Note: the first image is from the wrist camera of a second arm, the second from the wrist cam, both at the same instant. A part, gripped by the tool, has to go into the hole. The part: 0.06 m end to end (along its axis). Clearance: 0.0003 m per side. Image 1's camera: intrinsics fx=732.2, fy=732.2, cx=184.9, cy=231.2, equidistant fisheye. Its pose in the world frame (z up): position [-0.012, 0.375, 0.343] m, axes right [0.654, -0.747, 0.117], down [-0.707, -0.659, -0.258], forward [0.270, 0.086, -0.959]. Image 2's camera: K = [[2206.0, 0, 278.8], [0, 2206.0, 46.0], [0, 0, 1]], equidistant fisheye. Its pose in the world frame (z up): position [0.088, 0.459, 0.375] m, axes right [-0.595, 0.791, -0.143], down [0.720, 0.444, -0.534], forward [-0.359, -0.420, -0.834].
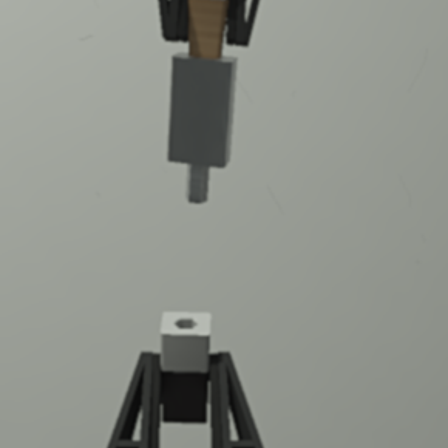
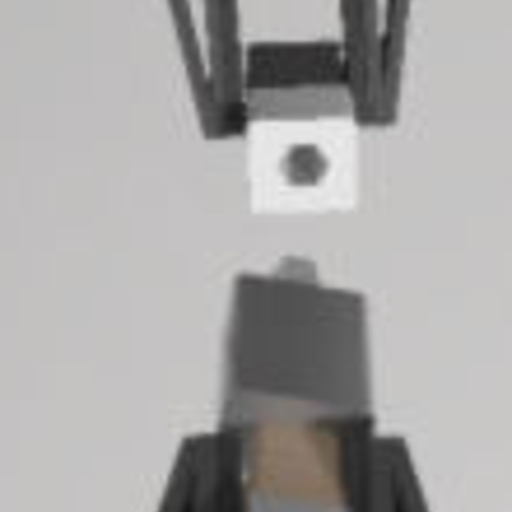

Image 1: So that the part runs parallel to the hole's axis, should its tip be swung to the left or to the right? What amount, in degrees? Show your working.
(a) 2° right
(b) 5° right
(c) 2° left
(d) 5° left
Tip at (196, 200)
30 mm back along its center line: (205, 49)
If it were straight, that would be at (198, 48)
The difference has a component of 7.0 px to the right
At about 5.39 px/mm, that's 7.0 / 5.39 = 1.3 mm
Its back end leans asin(1.3 / 30) = 2° that way, so its tip points to the left
=> a
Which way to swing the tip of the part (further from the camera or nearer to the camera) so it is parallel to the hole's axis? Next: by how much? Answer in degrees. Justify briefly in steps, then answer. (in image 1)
If it were straight, the part would be seen about 70° from end-on
It's seen about 70° from end-on
Its back end leans 70 - 70 = 0°
=> 0°
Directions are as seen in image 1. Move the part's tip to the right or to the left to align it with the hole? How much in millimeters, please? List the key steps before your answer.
Tip at (196, 200), hole at (186, 323)
Gap along the axis ≈ 28.7 mm
Pushed straight in, it lands at (194, 327)
Its miss has a component of 8.4 px to the right
Scale that way ≈ 4.67 px/mm
Offset = 8.4 / 4.67 = 1.8 mm
=> Left, 1.8 mm
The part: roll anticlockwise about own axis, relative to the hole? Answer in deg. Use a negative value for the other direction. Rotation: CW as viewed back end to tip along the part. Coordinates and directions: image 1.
-12
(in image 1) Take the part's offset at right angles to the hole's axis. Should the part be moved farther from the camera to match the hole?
Yes
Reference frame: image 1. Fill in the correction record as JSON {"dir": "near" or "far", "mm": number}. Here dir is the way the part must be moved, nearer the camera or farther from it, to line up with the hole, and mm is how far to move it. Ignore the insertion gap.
{"dir": "far", "mm": 1.7}
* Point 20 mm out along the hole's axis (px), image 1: (186, 237)
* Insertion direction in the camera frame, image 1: [-0.01, 0.93, 0.38]
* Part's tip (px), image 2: (295, 276)
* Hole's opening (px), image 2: (302, 166)
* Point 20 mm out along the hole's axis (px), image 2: (312, 251)
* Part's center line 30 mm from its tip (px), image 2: (294, 449)
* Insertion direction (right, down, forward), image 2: [-0.03, -0.33, 0.94]
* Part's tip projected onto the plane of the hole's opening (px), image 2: (283, 151)
